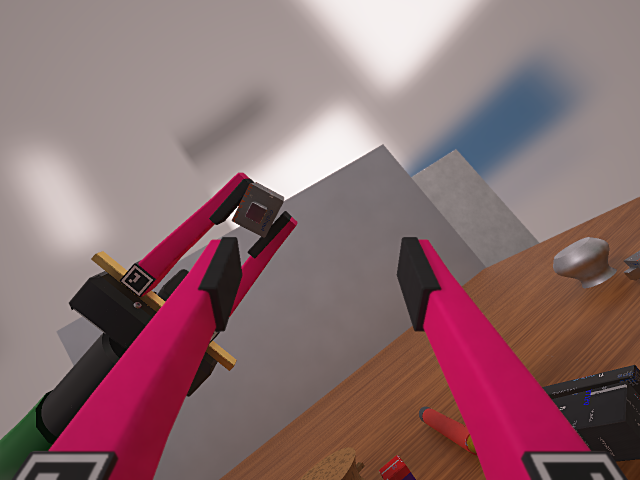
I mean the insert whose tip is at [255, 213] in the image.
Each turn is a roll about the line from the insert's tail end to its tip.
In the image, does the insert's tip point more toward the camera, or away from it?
toward
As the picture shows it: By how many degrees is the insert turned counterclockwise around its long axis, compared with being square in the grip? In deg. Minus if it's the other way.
14
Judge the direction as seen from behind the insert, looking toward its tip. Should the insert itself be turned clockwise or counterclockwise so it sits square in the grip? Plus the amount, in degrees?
counterclockwise, 14°
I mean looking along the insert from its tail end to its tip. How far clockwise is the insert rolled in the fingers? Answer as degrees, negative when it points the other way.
14
